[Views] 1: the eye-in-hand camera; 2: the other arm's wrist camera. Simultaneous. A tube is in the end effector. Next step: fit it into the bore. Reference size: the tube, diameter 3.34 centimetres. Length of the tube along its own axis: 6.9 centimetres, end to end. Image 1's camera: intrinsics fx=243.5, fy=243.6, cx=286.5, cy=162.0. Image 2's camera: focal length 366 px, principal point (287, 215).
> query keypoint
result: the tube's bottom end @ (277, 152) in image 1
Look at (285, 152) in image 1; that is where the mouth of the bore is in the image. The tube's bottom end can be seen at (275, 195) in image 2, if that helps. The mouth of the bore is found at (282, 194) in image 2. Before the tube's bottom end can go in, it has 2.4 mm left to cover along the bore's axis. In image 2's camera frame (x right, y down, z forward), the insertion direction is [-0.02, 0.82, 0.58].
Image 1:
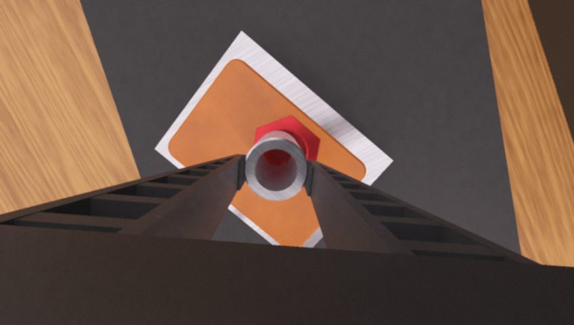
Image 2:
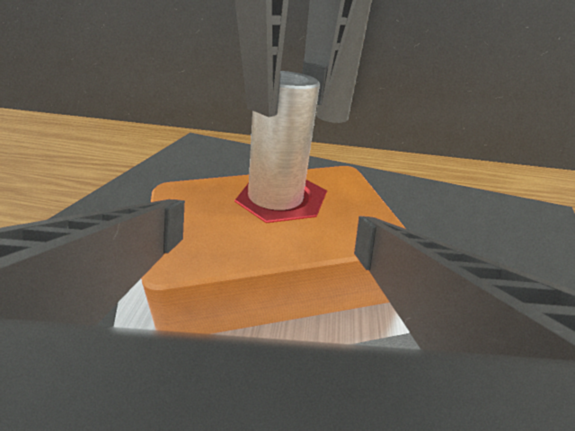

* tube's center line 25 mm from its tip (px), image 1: (277, 157)
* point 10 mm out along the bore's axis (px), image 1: (284, 153)
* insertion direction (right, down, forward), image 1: [0.06, -0.14, 0.99]
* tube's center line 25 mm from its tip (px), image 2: (279, 157)
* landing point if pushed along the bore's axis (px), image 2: (275, 198)
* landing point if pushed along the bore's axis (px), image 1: (277, 151)

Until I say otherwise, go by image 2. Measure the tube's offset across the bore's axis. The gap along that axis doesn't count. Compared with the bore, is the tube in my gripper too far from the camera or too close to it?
It's too close to the camera.

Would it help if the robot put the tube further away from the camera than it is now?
Yes

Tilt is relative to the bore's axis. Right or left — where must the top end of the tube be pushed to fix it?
It must be pushed to the left.

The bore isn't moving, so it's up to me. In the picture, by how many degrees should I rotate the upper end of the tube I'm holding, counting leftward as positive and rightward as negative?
5°

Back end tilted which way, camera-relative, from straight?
Away from the camera.

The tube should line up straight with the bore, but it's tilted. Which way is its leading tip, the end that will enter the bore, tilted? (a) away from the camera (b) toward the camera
b

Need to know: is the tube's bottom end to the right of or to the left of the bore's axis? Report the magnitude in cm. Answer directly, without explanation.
0.39 cm left

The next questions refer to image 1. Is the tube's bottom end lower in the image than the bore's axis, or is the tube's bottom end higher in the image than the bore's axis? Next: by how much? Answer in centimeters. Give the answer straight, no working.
0.04 cm higher

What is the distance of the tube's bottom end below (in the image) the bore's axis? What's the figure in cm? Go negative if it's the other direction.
-0.04

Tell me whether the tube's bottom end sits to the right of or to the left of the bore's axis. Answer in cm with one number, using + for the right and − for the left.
-0.58
